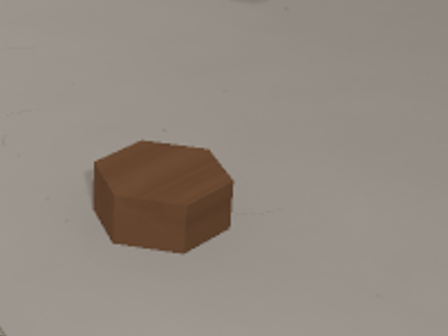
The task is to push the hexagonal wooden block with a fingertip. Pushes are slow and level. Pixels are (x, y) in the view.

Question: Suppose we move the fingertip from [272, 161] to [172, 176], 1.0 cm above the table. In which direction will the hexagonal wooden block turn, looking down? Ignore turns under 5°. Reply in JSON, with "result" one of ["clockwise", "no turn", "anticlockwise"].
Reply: {"result": "anticlockwise"}
